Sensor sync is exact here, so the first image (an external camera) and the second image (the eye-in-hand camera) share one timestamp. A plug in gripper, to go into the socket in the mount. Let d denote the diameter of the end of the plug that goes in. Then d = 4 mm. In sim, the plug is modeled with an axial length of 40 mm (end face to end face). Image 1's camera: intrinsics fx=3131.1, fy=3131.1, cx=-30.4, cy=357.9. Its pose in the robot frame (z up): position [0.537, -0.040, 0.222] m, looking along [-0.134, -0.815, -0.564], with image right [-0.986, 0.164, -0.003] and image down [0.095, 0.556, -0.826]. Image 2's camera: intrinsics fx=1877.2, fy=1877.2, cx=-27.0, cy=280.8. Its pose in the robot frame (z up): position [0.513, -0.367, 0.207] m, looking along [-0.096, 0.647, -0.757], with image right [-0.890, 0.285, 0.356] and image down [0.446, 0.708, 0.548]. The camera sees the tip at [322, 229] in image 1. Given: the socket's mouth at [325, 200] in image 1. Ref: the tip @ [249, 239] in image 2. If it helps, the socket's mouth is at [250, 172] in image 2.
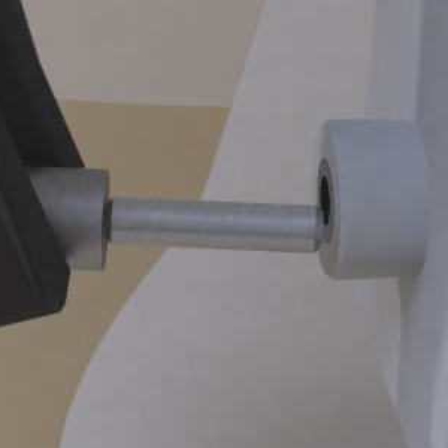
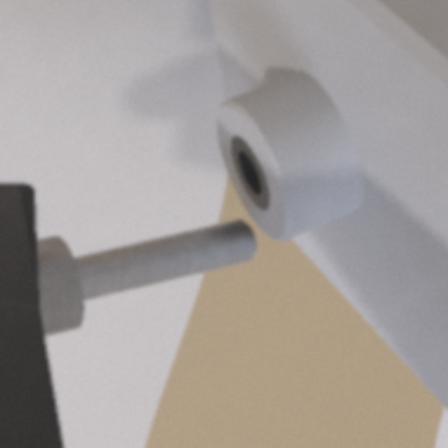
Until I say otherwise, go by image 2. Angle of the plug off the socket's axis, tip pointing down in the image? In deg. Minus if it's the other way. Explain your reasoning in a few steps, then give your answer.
Tip at [249, 239]
20 mm back along its center line: [44, 287]
If it were straight, that would be at [51, 325]
The difference has a component of 37.8 px up in the image
At about 11.27 px/mm, that's 37.8 / 11.27 = 3.4 mm
Its rear end leans asin(3.4 / 20) = 10° that way, so its tip points down in the image
Final answer: 10
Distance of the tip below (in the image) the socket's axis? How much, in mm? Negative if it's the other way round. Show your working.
Tip at [249, 239], socket at [250, 172]
Gap along the axis ≈ 1.5 mm
Pushed straight in, it lands at [264, 232]
Its miss has a component of 60.5 px down in the image
Scale that way ≈ 11.09 px/mm
Offset = 60.5 / 11.09 = 5.5 mm
Final answer: 5.5
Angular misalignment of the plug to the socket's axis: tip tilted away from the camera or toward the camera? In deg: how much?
Away, 7 degrees
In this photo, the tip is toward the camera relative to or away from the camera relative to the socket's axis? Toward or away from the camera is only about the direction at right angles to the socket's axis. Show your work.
Image 2: tip at [249, 239], socket at [250, 172]
Image 1: tip at [322, 229], socket at [325, 200]
Let g be the gap along the axis, d the offset away from image 2's camera, and s the offset downward in image 2
s ≈ 5.5 mm
In image 2 it looks 2.4 mm out along the axis: 0.95 g + 0.3 d - 0.01 s = 2.4
In image 1 it looks 2.4 mm across the axis (down is positive): 0.99 d - 0.17 s = 2.4
Solving: g = 1.5 mm, d = 3.4 mm
Final answer: Away
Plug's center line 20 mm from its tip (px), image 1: [81, 219]
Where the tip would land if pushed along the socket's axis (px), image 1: [340, 228]
